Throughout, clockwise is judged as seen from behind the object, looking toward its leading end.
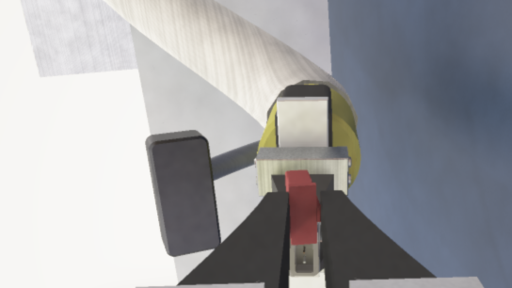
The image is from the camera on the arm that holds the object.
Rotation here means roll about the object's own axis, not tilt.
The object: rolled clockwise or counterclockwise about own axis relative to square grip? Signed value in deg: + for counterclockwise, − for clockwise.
0
